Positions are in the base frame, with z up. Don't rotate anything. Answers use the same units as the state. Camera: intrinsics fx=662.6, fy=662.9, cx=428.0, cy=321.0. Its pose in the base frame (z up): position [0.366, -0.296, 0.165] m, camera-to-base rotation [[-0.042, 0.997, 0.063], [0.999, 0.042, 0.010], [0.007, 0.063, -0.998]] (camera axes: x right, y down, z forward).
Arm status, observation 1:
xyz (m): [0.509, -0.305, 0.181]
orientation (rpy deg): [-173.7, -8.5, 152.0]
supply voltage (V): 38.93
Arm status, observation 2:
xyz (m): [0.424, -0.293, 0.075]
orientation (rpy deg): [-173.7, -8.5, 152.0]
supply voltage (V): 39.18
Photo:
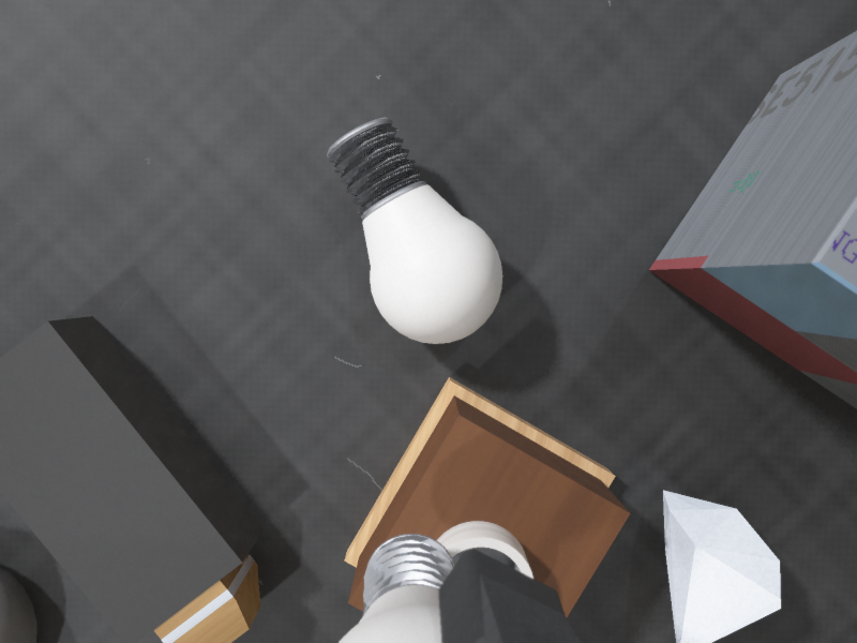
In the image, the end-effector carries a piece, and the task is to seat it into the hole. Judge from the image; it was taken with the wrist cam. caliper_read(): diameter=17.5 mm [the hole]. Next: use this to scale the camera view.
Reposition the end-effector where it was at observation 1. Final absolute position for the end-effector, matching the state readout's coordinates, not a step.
[0.509, -0.305, 0.181]
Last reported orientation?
[-173.7, -8.5, 152.0]
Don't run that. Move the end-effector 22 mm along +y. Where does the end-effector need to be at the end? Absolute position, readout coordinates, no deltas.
[0.424, -0.271, 0.075]
